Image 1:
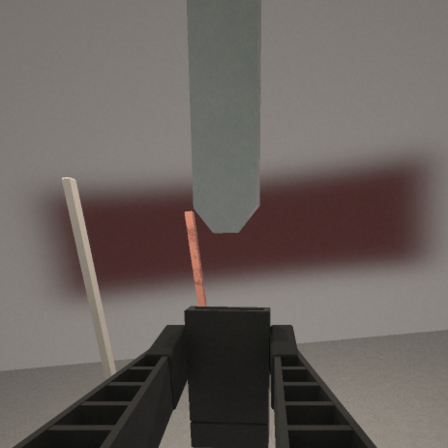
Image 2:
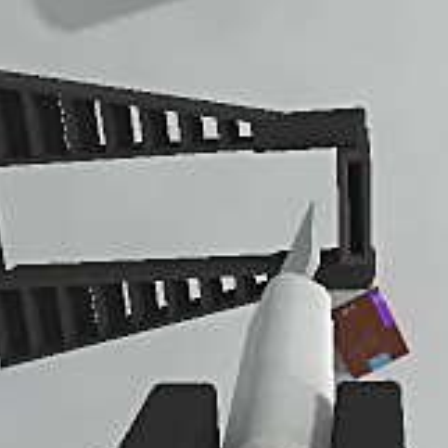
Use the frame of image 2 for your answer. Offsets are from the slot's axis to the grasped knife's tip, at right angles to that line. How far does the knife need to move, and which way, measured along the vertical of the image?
2.1 mm toward the top
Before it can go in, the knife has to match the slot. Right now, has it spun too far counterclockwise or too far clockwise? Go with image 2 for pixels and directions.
clockwise
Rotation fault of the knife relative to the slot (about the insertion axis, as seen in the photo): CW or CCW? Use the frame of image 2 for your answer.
CW
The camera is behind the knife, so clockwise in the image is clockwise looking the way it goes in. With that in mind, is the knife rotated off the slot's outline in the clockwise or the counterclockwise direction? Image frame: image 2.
It's rotated off in the clockwise direction.
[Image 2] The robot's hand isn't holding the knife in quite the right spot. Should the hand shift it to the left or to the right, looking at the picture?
It should shift it to the right.
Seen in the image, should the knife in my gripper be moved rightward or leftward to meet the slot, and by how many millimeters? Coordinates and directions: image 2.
Rightward, 15.0 mm
